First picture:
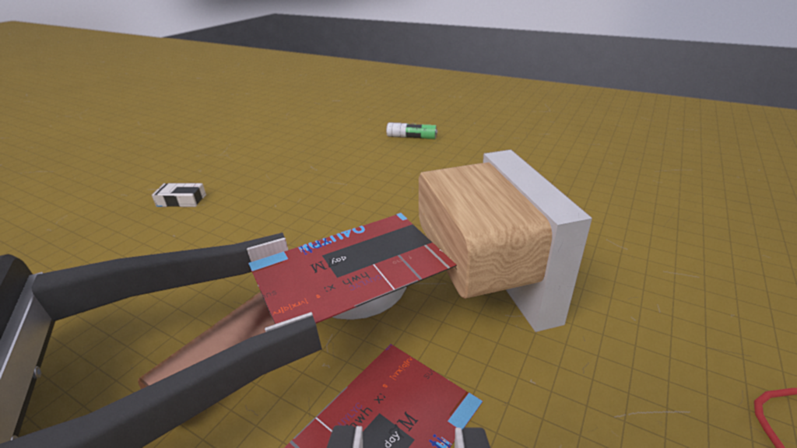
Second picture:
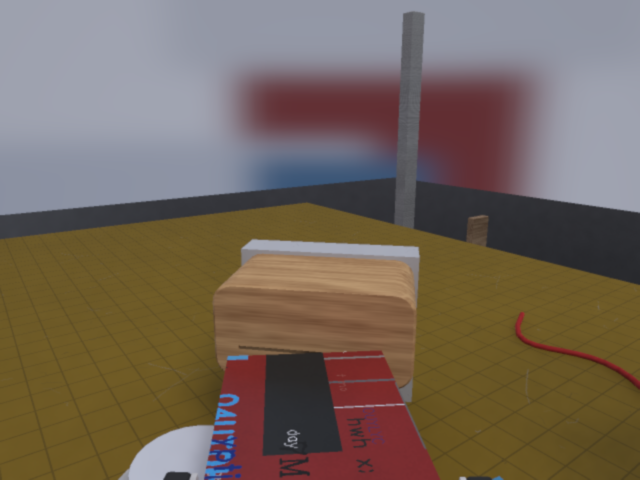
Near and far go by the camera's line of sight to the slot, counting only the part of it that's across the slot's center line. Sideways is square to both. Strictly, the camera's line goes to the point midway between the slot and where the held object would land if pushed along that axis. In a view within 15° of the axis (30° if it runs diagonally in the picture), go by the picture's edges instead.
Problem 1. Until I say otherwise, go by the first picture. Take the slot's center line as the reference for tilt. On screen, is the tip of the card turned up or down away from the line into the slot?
up
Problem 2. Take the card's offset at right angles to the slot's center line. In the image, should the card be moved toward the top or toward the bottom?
Bottom
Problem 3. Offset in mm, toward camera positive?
1.7 mm
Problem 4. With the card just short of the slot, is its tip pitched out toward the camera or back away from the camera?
Back away from the camera
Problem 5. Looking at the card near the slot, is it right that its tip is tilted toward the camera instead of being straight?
No
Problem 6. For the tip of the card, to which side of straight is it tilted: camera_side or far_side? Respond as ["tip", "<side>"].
["tip", "far_side"]
